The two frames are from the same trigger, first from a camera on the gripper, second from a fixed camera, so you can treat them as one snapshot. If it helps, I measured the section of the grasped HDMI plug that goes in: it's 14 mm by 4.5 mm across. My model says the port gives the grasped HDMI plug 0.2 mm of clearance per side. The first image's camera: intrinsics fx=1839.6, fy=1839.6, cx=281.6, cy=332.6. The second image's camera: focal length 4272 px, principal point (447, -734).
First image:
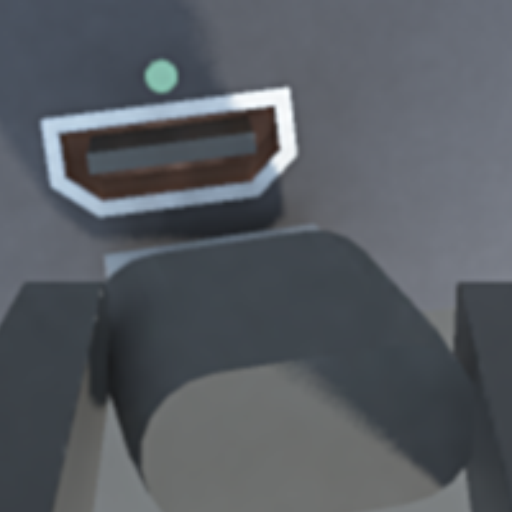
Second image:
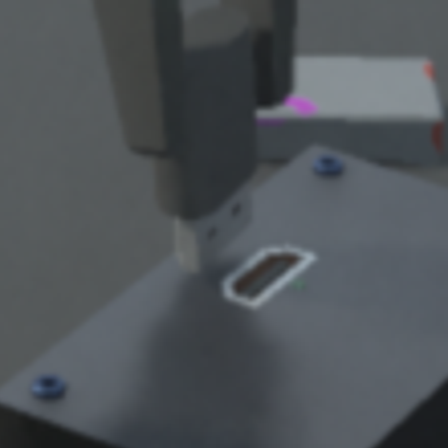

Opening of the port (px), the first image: (172, 155)
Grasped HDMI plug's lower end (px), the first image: (213, 271)
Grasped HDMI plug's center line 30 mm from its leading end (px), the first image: (305, 427)
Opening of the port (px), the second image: (264, 274)
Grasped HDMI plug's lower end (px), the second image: (211, 244)
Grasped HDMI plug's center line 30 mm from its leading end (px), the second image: (199, 50)
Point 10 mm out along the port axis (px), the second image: (269, 207)
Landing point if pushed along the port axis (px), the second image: (210, 263)
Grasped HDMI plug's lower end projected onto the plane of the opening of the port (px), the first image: (211, 261)

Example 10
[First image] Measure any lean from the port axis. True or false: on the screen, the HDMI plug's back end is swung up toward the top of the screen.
False

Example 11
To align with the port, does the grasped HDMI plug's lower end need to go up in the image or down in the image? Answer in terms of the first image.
Up

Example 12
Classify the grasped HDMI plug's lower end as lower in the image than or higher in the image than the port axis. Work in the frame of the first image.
Lower

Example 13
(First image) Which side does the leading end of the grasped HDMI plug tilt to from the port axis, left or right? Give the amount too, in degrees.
Left, 7.0 degrees

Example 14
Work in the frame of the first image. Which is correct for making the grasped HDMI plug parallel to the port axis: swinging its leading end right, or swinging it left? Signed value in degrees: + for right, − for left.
7.0
